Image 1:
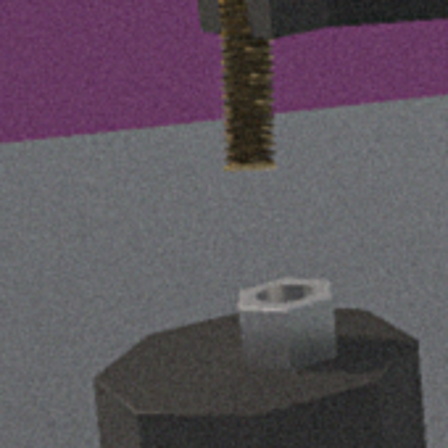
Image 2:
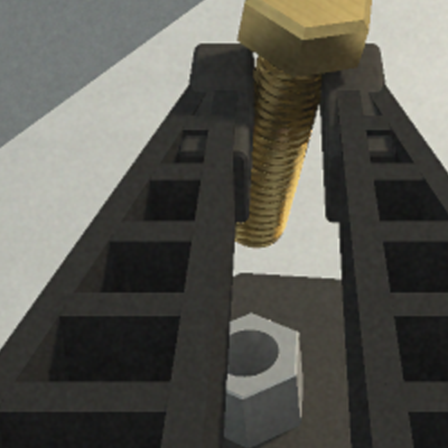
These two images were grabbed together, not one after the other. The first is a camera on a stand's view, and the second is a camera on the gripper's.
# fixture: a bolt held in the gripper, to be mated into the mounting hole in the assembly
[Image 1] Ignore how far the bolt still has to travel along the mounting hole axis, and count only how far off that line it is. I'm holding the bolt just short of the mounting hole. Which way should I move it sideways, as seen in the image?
Right.

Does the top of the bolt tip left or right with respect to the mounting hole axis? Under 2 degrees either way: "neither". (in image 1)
Right

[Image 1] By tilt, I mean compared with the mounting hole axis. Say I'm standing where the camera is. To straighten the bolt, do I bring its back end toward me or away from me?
Toward

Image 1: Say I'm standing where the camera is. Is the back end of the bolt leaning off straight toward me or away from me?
Away
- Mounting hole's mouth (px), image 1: [285, 293]
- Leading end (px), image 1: [250, 169]
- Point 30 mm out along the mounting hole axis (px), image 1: [273, 160]
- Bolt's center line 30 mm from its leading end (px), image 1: [246, 32]
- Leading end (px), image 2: [253, 224]
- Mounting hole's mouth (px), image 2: [246, 352]
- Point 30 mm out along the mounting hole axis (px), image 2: [232, 231]
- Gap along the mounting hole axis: 28.3 mm
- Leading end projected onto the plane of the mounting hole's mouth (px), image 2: [265, 337]
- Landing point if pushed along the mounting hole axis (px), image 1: [261, 294]

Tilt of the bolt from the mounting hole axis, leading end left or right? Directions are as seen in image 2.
Left

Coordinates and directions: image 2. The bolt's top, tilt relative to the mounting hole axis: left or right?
Right
